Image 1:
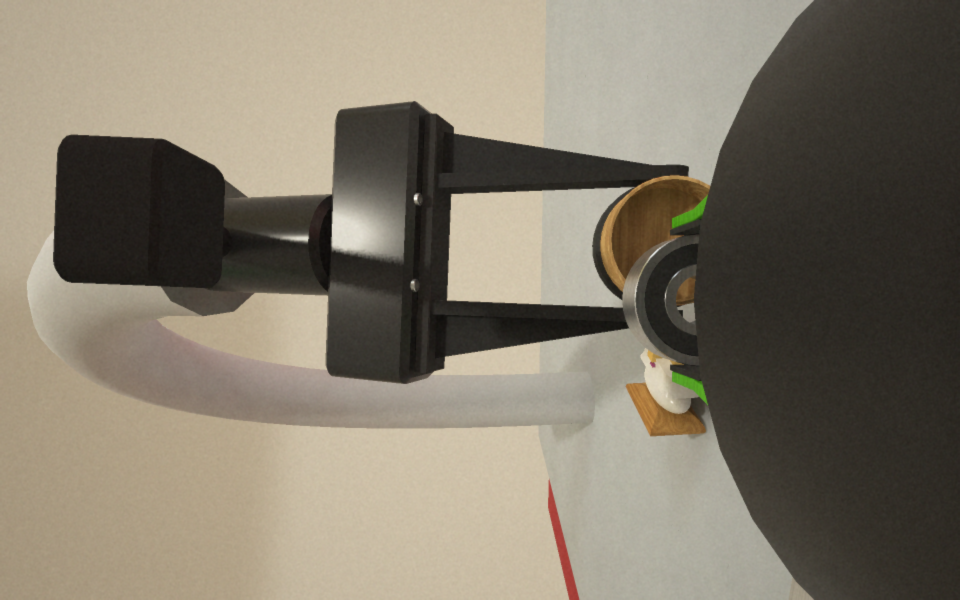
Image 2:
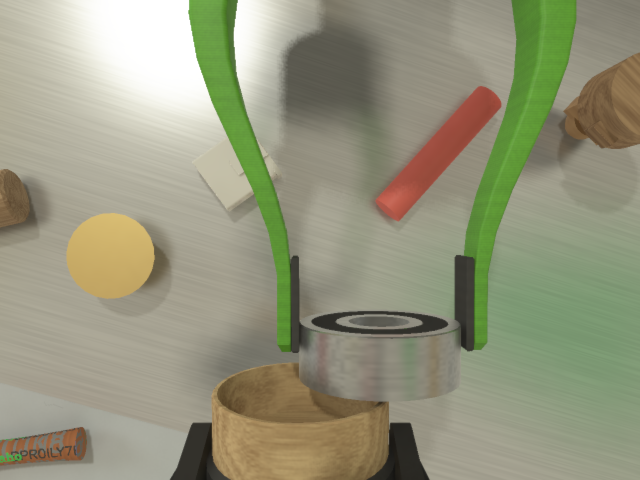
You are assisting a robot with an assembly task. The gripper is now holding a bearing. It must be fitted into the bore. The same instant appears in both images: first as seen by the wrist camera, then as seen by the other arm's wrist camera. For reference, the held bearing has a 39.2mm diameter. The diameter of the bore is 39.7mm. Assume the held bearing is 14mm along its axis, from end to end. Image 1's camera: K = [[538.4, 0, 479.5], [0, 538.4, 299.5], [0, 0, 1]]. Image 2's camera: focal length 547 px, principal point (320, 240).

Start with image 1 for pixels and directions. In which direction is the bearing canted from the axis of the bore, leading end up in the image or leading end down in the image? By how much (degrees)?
up, 1°

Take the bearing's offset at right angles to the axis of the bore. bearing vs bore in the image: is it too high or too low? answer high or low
low

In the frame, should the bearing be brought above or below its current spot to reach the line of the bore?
Above

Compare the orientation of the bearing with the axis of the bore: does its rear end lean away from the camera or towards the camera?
away

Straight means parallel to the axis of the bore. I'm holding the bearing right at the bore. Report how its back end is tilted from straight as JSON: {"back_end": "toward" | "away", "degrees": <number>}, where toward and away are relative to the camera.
{"back_end": "away", "degrees": 3}

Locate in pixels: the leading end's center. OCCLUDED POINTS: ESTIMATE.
(683, 300)

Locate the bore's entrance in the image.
(673, 240)

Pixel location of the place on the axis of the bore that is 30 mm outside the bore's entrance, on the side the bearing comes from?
(707, 227)

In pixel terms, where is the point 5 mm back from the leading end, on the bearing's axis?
(689, 300)

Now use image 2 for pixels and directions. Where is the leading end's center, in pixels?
(378, 376)

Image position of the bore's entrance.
(300, 388)

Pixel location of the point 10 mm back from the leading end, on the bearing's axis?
(378, 335)

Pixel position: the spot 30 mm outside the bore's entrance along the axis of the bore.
(300, 264)

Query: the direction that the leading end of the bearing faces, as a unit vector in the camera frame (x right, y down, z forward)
[0.00, 1.00, 0.02]

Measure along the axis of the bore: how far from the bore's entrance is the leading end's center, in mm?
1.9 mm

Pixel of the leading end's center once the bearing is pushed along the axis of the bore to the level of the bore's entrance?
(378, 383)

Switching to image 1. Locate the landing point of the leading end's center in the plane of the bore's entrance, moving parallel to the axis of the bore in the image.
(681, 300)
